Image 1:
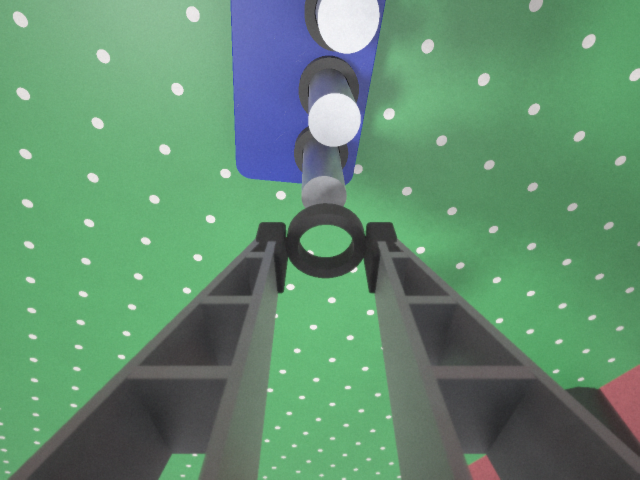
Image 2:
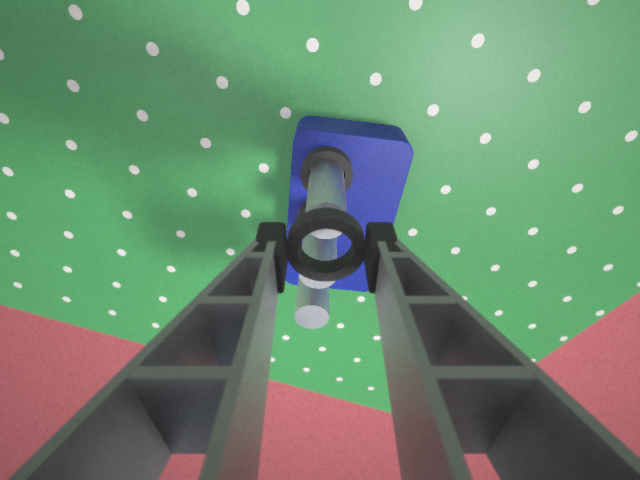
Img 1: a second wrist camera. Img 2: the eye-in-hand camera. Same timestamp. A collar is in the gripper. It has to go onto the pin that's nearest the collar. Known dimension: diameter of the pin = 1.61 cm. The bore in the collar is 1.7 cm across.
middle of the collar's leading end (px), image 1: [325, 236]
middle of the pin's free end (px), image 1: [324, 197]
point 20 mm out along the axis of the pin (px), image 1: [326, 228]
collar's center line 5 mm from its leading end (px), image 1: [326, 245]
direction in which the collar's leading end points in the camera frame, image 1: [0.00, -0.59, 0.81]
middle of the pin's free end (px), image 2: [326, 221]
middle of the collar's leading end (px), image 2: [325, 240]
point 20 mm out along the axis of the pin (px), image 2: [325, 255]
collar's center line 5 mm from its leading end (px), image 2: [325, 249]
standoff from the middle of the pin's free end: 17.8 mm
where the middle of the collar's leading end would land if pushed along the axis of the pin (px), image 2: [326, 211]
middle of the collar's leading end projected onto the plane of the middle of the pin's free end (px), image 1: [323, 207]
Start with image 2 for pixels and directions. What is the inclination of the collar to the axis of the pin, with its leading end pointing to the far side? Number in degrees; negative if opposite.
0
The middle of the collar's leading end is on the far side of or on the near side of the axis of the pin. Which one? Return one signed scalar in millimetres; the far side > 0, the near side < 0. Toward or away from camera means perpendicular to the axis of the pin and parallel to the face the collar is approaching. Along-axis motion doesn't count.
-4.4
